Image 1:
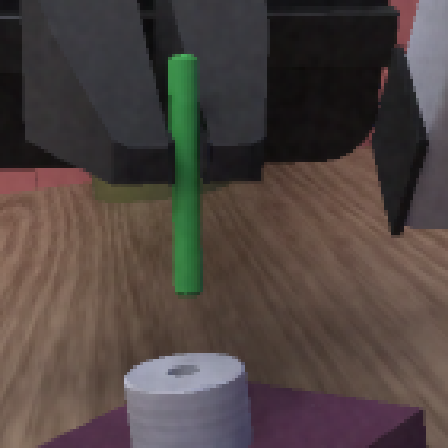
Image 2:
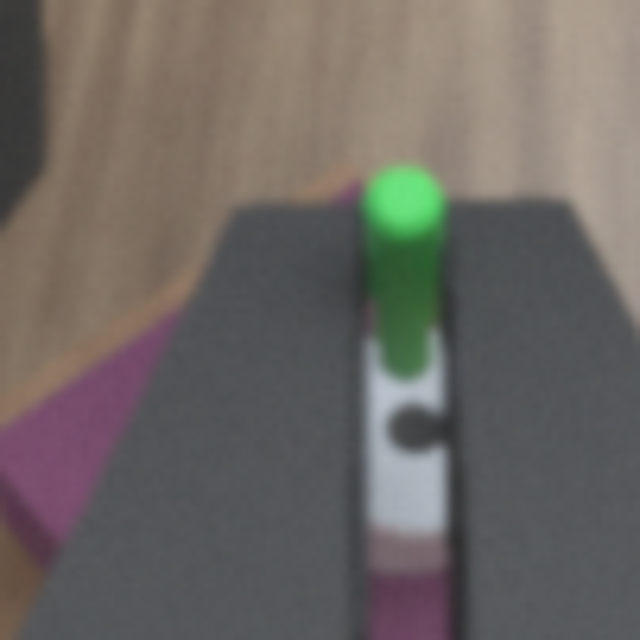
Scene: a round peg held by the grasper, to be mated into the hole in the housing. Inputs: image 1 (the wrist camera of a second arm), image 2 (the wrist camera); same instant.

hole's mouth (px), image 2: (414, 428)
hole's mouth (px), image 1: (183, 370)
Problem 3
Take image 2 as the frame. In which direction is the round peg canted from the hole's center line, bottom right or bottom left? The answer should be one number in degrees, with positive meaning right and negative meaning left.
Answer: +4
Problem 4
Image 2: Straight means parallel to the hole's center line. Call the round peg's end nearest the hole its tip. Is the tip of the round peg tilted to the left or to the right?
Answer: The tip is tilted to the right.
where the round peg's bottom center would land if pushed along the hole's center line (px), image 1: (198, 371)
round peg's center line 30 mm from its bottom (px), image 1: (183, 78)
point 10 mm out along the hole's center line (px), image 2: (430, 379)
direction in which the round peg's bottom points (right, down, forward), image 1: [0.03, 1.00, 0.03]
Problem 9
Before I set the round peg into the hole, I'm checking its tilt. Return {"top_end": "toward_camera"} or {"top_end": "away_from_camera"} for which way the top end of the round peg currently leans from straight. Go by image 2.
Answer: {"top_end": "toward_camera"}
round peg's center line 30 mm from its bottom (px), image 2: (403, 217)
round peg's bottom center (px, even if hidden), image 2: (405, 358)
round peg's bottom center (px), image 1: (188, 295)
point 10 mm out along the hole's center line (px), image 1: (175, 302)
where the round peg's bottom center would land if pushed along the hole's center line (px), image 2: (389, 412)
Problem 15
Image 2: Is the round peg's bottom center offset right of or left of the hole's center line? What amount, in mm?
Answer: left, 2.2 mm
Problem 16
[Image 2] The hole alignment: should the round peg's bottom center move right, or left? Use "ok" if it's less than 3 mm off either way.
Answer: ok
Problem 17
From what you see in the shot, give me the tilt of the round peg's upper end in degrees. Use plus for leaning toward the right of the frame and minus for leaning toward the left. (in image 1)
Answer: 6°
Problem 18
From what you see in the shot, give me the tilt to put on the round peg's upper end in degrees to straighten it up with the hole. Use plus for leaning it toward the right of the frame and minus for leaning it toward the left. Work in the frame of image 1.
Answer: -6°
